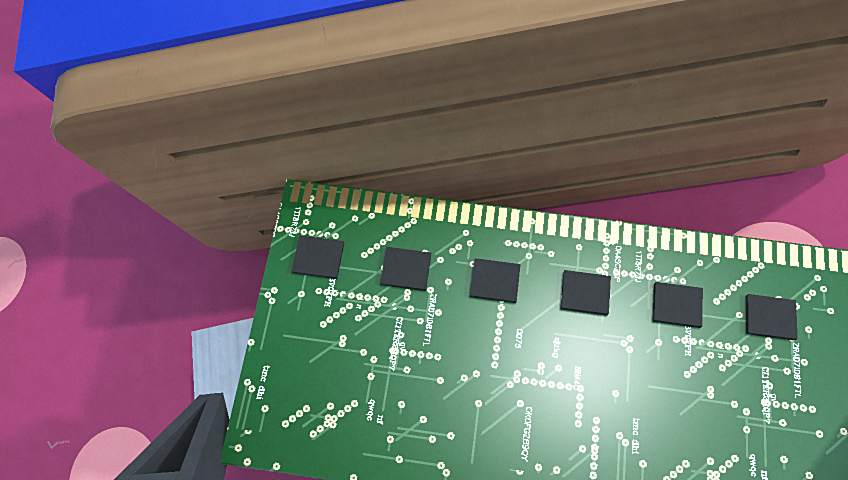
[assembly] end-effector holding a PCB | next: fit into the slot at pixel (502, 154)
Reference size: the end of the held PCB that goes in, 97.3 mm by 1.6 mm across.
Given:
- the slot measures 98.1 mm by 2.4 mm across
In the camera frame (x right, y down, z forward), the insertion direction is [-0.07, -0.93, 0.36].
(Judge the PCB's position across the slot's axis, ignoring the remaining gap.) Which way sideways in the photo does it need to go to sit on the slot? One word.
left
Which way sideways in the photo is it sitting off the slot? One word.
right
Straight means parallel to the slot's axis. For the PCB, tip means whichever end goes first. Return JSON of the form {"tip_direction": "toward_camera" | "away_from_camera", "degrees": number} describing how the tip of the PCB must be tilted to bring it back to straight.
{"tip_direction": "toward_camera", "degrees": 3.2}
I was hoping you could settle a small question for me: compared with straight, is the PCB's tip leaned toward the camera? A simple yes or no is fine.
No
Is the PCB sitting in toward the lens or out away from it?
out
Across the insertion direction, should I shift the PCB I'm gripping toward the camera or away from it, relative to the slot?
I should shift it toward the camera.
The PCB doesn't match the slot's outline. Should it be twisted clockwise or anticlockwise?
anticlockwise
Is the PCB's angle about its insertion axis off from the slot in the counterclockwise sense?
No.
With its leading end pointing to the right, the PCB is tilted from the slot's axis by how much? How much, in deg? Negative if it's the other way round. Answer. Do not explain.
11.7
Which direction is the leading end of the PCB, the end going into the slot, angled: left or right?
right
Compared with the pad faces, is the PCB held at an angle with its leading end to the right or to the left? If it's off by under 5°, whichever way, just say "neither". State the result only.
right
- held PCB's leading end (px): (581, 217)
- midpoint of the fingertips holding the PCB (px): (563, 390)
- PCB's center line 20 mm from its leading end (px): (572, 337)
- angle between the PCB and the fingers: 40.3°
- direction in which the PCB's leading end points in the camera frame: [0.14, -0.92, 0.37]
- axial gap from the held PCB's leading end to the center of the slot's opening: 10.3 mm
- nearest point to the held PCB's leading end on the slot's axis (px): (509, 213)
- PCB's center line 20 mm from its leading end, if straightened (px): (599, 338)
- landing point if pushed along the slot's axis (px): (572, 160)
